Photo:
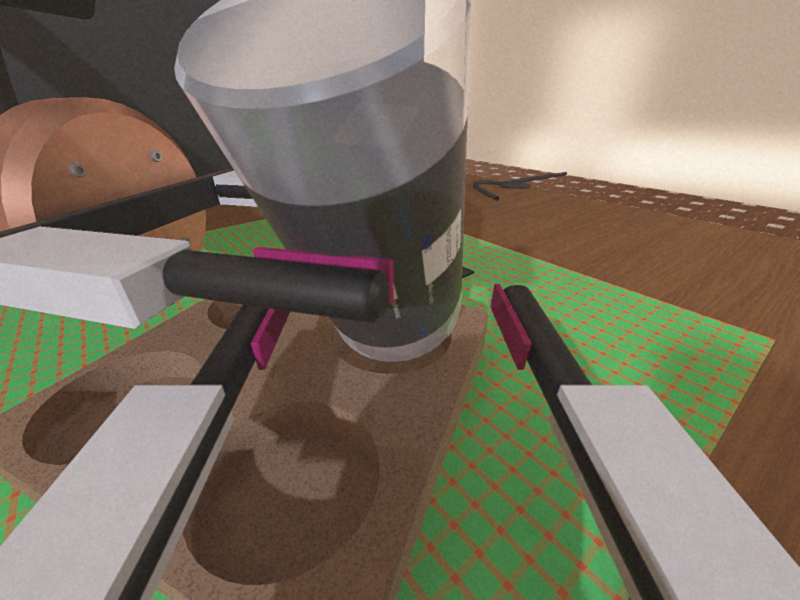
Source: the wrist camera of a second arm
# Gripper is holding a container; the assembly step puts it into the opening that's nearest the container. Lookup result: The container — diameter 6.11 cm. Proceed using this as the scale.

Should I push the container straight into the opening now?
No. Tilt the container's upper end 8.0° right and 28.1° away from the camera, pivoting on its lower end. Shift the container 3 mm left and 7 mm away from the camera. Then slide it straight in.

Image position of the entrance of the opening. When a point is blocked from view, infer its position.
x=391, y=333

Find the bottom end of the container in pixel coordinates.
x=396, y=303

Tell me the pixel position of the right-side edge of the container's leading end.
x=456, y=297

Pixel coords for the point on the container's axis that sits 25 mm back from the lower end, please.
x=388, y=272

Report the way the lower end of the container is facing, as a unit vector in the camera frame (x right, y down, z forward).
[0.15, 0.50, 0.85]

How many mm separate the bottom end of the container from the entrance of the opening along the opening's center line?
23 mm

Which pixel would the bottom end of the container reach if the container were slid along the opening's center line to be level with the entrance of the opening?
x=396, y=341

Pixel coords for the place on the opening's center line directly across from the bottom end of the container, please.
x=390, y=295

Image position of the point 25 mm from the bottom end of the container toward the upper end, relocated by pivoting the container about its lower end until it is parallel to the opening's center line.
x=395, y=254

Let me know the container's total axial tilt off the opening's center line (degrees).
29.1
